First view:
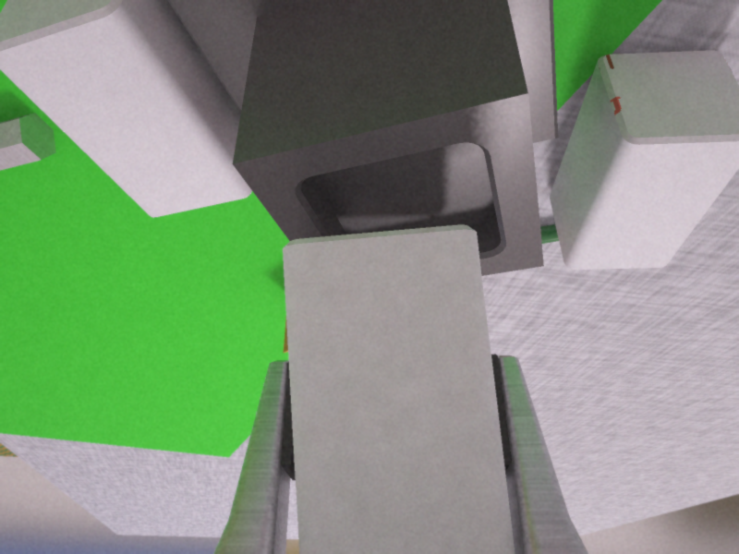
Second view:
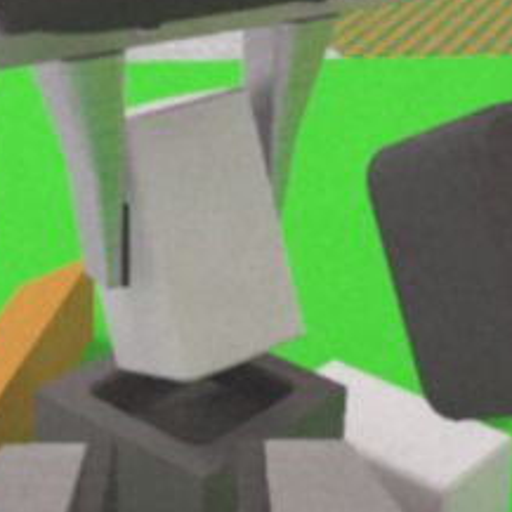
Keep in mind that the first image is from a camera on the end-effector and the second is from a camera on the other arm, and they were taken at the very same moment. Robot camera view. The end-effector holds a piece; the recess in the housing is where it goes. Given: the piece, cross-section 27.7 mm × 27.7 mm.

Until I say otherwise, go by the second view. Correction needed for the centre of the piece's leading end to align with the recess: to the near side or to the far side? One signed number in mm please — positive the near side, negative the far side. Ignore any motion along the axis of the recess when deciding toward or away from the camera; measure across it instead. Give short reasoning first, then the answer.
The second view: leading end at (210, 353), recess at (192, 388)
The first view: leading end at (379, 252), recess at (407, 221)
Let g be the gap along the axis, d the offset away from the second view's camera, and s the offset to the right in the second view
s ≈ 3.3 mm
In the second view it looks 6.5 mm out along the axis: 0.86 g + 0.51 d = 6.5
In the first view it looks -4.7 mm across the axis (right is positive): -0.6 d - 0.8 s = -4.7
Solving: g = 5.5 mm, d = 3.4 mm
Final answer: 3.4
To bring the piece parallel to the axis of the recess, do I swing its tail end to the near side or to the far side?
near side
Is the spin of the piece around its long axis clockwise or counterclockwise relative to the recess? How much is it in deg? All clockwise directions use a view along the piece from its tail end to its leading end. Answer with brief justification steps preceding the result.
Across its leading end, its midline runs from (153, 375) to (265, 332)
Matched to the recess, that would run from (164, 376) to (254, 332)
So it's rolled about 15° clockwise
Final answer: 15° clockwise
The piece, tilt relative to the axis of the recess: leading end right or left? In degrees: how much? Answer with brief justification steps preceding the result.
Leading end at (210, 353)
30 mm back along its center line: (173, 199)
If it were straight, that would be at (214, 207)
The difference has a component of 41.9 px left
At about 5.45 px/mm, that's 41.9 / 5.45 = 7.7 mm
Its tail end leans asin(7.7 / 30) = 15° that way, so its leading end points right
Final answer: 15° right
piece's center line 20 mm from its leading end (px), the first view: (390, 377)
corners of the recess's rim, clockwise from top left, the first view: (293, 184), (481, 142), (503, 252), (353, 278)
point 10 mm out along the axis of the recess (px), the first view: (409, 272)
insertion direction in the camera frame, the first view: [0.00, -0.85, 0.52]
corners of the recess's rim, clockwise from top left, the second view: (85, 389), (186, 336), (298, 386), (198, 447)
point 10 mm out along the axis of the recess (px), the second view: (193, 340)
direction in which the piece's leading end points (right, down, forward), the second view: [0.23, 0.97, 0.09]
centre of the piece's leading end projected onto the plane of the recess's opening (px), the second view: (210, 379)
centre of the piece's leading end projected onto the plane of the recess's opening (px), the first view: (379, 225)
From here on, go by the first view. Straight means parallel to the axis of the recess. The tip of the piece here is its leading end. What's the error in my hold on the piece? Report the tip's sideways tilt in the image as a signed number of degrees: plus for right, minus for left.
-3°
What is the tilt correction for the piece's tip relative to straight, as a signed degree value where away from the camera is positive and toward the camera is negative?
+21°
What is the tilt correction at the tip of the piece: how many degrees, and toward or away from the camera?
21° away from the camera
